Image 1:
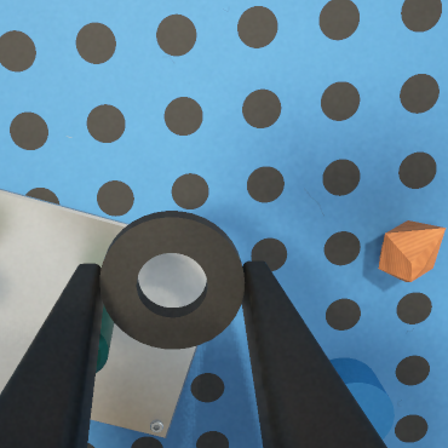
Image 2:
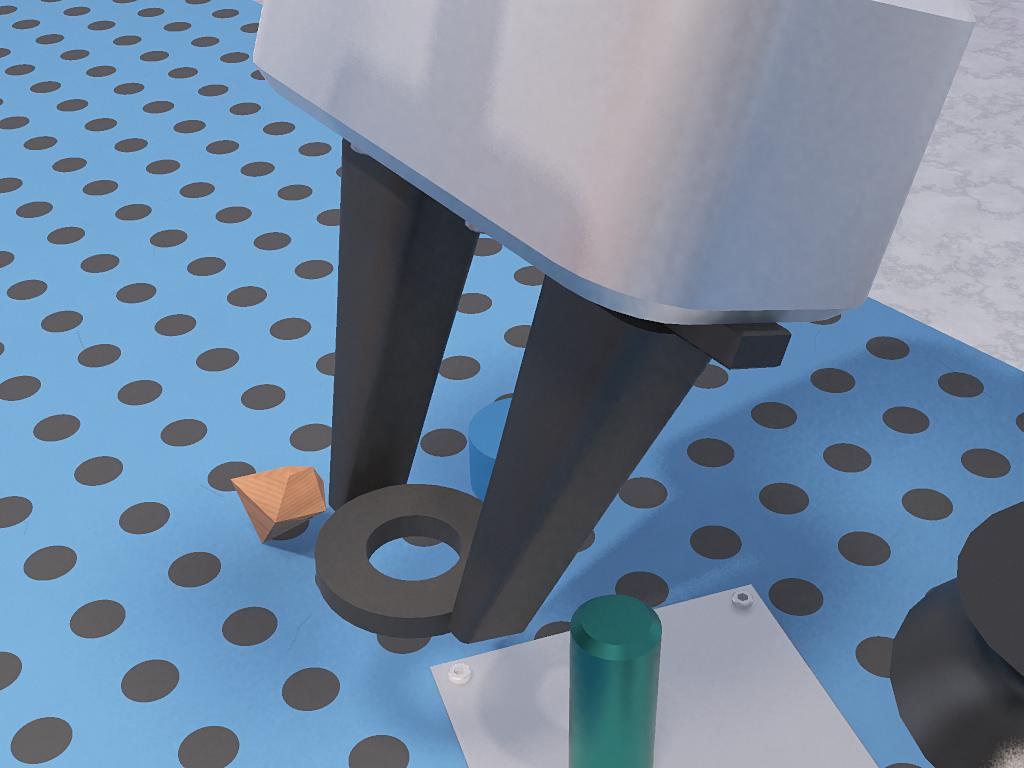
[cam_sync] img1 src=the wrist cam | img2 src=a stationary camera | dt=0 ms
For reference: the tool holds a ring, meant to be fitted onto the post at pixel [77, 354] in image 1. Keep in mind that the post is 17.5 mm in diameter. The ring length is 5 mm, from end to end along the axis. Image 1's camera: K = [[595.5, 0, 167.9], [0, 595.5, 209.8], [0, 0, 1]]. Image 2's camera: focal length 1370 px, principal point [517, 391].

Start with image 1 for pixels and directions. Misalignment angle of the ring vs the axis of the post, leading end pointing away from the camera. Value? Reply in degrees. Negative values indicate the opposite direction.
-2
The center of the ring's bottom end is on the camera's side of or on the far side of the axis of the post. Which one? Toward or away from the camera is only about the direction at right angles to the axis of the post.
camera's side
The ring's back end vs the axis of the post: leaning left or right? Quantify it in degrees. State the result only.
left, 1 degree
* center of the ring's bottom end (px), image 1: [172, 276]
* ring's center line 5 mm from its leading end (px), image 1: [171, 285]
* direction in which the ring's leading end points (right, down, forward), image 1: [0.03, -0.31, 0.95]
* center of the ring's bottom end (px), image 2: [414, 568]
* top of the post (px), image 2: [616, 619]
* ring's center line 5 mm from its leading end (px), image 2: [414, 548]
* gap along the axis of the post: 7 mm
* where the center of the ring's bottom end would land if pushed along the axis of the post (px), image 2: [416, 596]
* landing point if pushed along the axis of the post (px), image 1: [172, 266]
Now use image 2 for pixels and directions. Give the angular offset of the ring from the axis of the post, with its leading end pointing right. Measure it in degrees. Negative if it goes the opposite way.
-2
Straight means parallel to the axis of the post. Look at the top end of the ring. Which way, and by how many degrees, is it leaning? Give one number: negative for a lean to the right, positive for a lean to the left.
-2°
